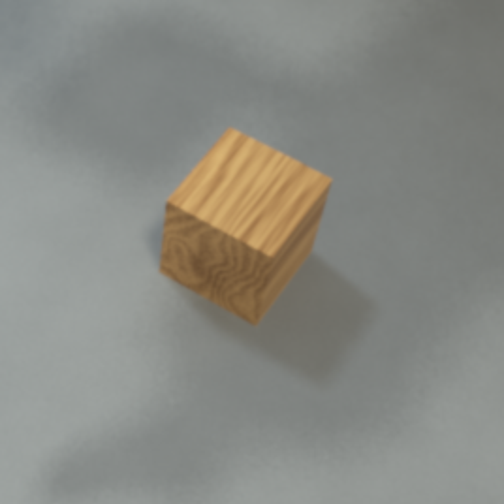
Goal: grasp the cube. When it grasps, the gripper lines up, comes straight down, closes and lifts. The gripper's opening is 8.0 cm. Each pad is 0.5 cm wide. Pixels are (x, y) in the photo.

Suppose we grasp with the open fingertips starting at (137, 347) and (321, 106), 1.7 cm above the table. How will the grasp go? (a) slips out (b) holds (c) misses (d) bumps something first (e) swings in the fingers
b
